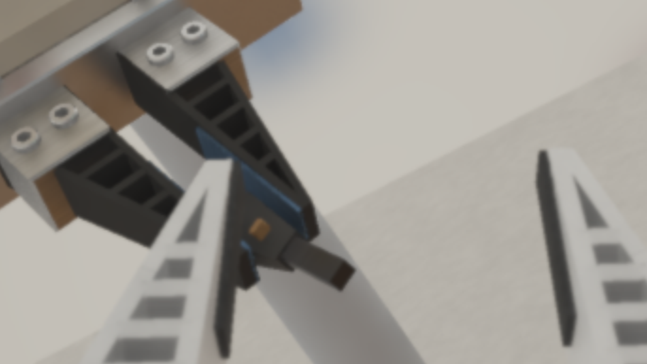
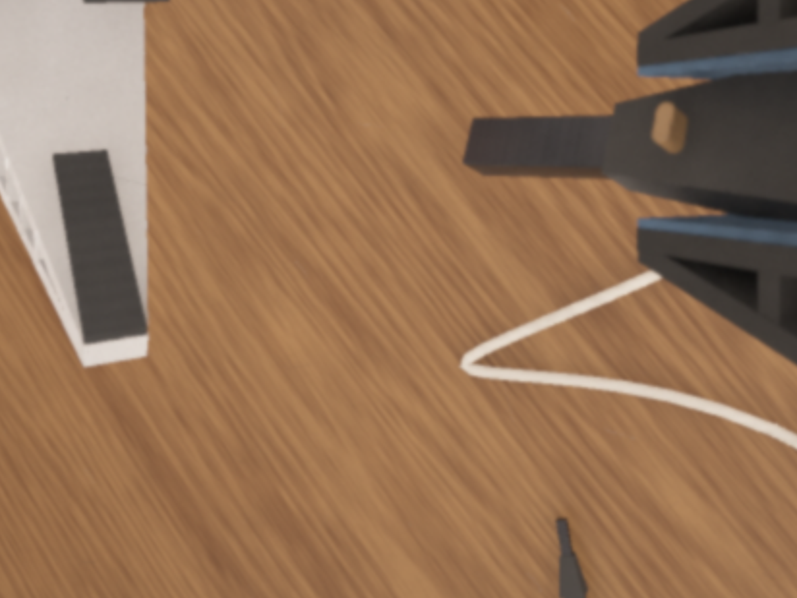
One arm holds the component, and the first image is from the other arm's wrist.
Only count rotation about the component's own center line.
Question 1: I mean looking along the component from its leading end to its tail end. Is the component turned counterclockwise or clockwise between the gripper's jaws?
counterclockwise
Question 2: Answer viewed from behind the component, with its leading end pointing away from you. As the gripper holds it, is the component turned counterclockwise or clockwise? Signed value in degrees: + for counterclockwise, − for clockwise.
-20
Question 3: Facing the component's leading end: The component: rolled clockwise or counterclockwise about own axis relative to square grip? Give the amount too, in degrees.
counterclockwise, 20 deg
